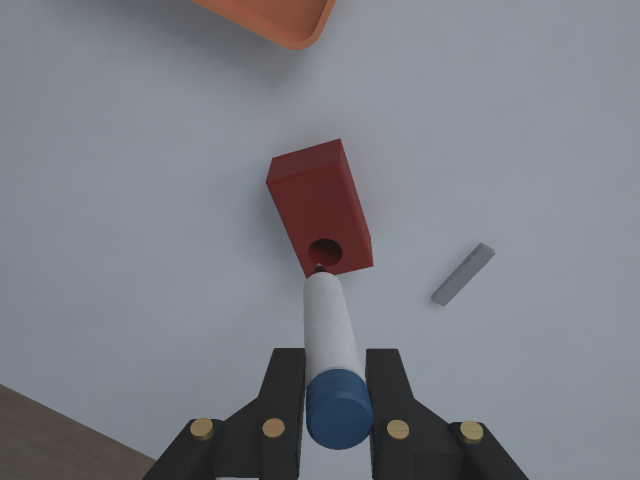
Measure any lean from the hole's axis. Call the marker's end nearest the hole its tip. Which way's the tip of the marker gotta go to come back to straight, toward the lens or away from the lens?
Toward
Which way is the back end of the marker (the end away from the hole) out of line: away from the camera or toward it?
Toward it
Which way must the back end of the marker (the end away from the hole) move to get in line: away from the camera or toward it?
Away from the camera
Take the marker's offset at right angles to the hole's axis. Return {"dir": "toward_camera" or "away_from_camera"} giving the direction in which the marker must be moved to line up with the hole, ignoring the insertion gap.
{"dir": "toward_camera"}
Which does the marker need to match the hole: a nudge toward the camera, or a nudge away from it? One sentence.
It needs a nudge toward the camera.
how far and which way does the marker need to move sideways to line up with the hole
2.4 mm right
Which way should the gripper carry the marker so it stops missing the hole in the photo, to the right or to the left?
It should carry it to the right.
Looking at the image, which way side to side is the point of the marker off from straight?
Left
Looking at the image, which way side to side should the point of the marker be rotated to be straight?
Right
